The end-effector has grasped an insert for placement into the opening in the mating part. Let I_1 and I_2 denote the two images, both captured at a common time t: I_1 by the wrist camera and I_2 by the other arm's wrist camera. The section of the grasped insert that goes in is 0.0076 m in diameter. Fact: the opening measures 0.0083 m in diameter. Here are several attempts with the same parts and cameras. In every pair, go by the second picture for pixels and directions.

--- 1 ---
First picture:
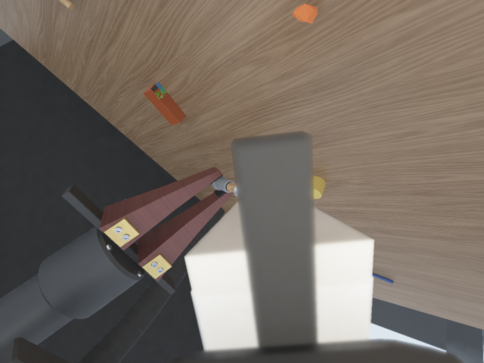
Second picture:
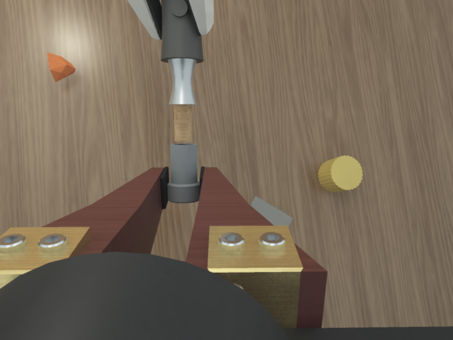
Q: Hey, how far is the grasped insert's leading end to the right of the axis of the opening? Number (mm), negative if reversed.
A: 0.0

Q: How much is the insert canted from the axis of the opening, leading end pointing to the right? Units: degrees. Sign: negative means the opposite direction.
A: 0.0

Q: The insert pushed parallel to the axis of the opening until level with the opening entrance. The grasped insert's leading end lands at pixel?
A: (183, 144)

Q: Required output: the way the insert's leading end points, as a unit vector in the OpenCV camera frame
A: [0.00, 0.99, 0.13]

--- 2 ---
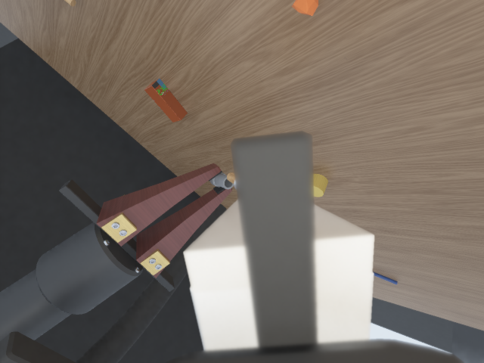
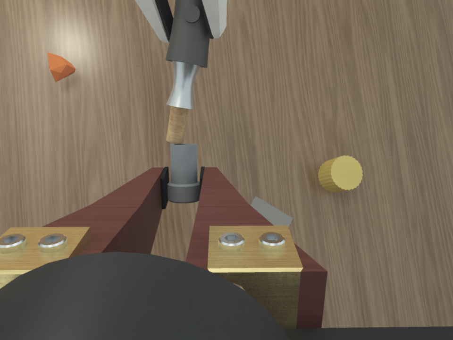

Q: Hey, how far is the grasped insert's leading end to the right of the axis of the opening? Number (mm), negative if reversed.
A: -3.8

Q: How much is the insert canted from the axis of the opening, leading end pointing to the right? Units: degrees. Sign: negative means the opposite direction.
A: -9.5

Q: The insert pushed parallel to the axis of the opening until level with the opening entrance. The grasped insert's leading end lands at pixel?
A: (174, 143)

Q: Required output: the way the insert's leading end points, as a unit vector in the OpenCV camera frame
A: [-0.17, 0.96, 0.20]

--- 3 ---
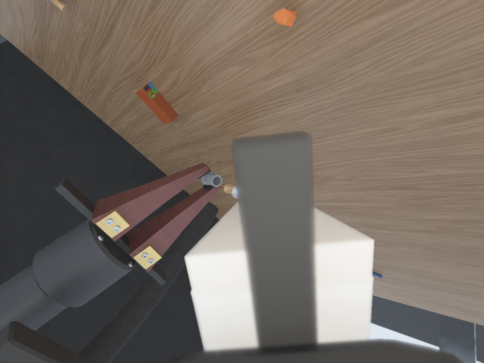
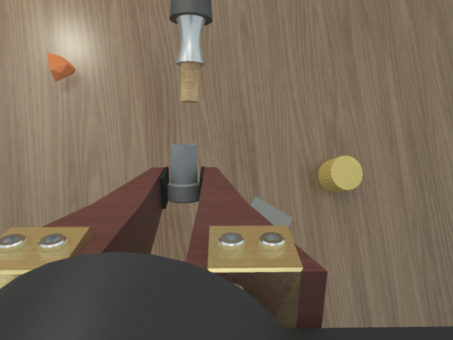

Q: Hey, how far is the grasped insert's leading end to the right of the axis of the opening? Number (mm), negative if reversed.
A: +2.9

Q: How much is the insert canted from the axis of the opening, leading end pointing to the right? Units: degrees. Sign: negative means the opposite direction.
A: -1.5

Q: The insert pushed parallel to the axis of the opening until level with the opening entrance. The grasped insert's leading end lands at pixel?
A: (190, 144)

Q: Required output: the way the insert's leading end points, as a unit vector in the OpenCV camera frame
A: [-0.02, 1.00, 0.07]

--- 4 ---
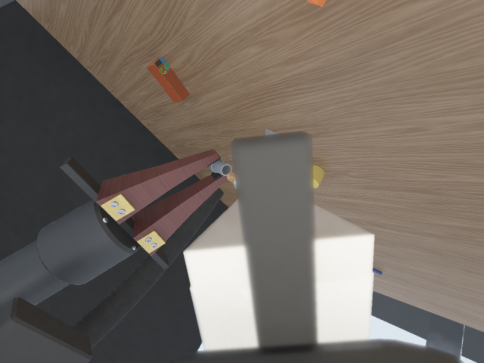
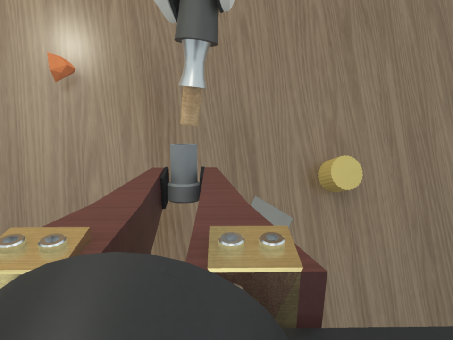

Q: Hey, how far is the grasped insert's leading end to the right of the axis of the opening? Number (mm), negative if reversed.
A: +2.5

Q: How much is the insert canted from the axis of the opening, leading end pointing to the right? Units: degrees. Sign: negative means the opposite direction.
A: -5.7

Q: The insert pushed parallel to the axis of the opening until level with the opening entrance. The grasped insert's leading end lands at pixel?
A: (189, 144)

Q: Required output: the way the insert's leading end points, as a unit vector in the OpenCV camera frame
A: [-0.10, 0.98, 0.15]
